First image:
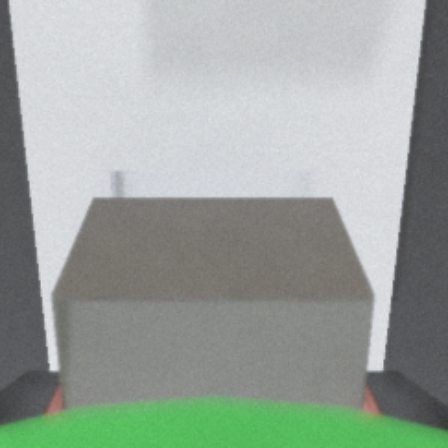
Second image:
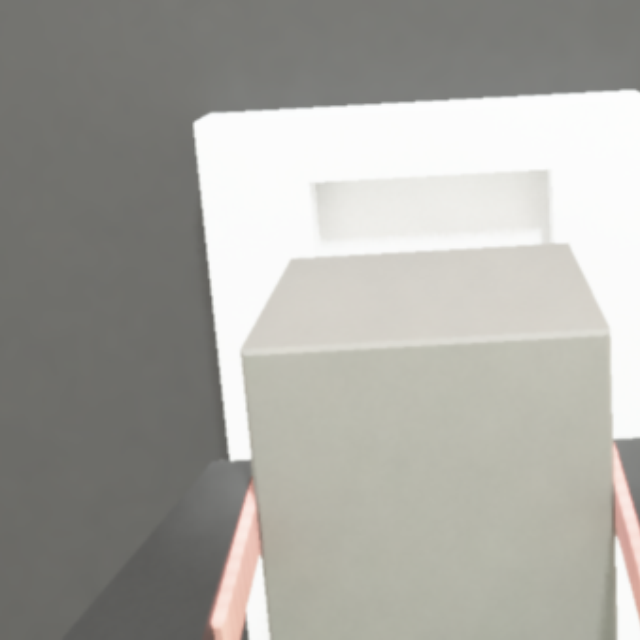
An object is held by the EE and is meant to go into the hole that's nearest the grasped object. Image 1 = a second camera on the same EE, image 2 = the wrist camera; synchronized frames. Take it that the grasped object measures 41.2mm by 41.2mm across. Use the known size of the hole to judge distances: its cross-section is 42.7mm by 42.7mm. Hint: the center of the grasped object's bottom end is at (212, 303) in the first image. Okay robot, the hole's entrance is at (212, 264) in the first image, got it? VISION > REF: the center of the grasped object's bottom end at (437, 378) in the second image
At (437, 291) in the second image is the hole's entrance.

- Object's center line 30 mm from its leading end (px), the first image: (212, 395)
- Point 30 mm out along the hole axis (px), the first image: (212, 331)
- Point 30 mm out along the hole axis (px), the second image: (436, 352)
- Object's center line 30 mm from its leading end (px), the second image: (436, 474)
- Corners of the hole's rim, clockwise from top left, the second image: (308, 182), (552, 168), (560, 395), (328, 409)
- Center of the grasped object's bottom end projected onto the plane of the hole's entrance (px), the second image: (438, 317)
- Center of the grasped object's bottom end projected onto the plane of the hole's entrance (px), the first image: (212, 243)

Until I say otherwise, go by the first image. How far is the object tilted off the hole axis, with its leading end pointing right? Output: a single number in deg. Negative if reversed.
0

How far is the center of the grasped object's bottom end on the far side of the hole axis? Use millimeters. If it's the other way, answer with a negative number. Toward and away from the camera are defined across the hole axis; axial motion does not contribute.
-5

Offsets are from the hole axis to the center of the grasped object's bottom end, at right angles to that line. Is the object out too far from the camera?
No

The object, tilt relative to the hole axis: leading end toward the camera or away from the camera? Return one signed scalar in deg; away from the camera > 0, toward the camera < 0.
0
